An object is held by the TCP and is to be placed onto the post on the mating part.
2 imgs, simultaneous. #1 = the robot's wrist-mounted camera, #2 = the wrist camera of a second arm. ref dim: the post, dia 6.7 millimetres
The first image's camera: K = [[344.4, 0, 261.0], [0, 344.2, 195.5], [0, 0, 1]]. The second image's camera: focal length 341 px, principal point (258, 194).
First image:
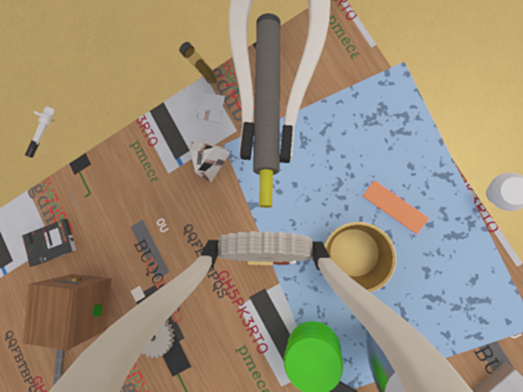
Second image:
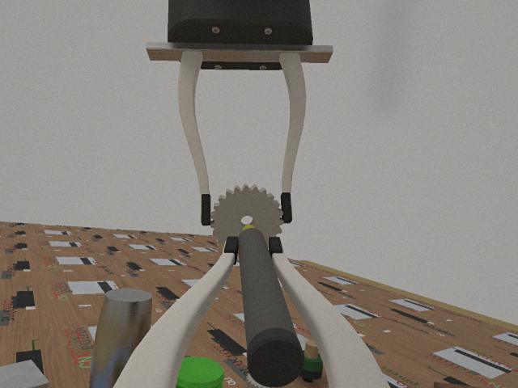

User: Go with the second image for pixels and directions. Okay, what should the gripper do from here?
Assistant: It's lined up and straight, so guide it straight on.
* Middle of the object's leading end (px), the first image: (265, 239)
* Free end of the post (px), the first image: (265, 206)
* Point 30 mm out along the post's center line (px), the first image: (264, 269)
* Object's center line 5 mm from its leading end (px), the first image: (265, 249)
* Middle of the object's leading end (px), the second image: (247, 222)
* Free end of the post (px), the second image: (248, 230)
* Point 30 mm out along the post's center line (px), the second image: (246, 216)
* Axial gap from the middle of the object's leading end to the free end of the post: 16.1 mm
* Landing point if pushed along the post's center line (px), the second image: (248, 230)
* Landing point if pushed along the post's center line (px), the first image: (265, 206)
